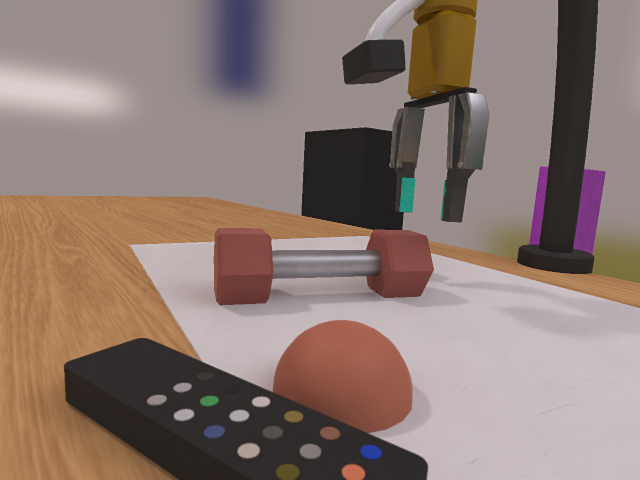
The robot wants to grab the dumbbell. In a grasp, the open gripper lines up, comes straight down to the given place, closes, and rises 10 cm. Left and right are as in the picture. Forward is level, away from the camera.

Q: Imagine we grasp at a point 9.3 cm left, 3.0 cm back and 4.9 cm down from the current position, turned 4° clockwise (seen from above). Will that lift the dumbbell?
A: Yes.
